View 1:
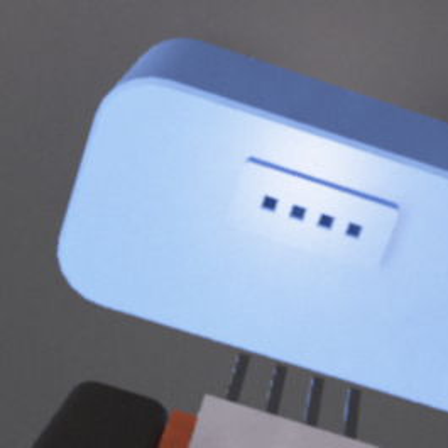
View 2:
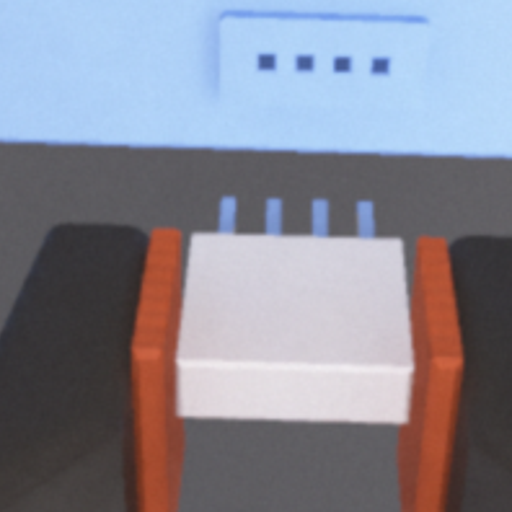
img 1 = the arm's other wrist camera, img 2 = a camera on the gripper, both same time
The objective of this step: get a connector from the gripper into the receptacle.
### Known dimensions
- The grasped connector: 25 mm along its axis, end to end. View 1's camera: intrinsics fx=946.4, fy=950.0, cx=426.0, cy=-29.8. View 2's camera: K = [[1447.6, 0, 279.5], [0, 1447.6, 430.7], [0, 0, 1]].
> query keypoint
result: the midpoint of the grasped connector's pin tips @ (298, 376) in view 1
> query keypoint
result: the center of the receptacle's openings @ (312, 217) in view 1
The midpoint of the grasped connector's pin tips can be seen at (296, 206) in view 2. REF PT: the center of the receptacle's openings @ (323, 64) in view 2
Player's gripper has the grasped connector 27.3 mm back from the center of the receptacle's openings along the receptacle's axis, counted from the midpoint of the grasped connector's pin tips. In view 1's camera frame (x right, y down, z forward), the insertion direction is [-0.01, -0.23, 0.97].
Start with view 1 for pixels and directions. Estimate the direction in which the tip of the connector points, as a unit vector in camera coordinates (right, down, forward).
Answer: [0.00, -0.23, 0.97]
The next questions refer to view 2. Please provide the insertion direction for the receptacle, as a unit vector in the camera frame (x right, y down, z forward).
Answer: [0.02, -0.62, 0.78]
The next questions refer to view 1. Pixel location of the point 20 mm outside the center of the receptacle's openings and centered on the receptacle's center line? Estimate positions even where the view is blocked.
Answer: (289, 316)
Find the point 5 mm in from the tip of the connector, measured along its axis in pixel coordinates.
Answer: (291, 414)
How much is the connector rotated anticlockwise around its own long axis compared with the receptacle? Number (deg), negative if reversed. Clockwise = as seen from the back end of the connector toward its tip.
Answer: 0
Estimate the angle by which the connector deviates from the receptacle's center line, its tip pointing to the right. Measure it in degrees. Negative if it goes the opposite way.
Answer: 0
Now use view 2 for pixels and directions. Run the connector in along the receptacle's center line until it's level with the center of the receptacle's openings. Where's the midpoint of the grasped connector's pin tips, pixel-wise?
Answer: (300, 58)
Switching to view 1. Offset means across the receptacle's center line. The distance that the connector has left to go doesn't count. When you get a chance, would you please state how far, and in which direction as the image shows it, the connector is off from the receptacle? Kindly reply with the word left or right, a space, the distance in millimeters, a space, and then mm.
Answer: right 2.0 mm
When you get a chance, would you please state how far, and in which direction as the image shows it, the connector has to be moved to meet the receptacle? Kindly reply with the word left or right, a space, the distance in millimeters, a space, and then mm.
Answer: left 2.0 mm
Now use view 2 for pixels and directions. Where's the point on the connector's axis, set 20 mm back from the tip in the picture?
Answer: (294, 354)
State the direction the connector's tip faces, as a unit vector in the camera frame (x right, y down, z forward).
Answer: [0.02, -0.62, 0.79]
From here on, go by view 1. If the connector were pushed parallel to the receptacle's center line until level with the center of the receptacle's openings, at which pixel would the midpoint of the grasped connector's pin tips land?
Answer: (327, 226)
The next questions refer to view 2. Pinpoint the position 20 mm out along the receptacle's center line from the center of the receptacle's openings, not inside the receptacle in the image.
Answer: (323, 168)
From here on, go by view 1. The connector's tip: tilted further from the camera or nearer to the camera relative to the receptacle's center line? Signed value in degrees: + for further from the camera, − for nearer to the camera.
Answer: 0
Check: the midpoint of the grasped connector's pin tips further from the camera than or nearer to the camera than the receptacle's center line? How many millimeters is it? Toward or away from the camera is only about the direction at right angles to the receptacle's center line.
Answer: further, 0.8 mm
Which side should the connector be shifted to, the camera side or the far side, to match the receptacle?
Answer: The camera side, 0.8 mm.
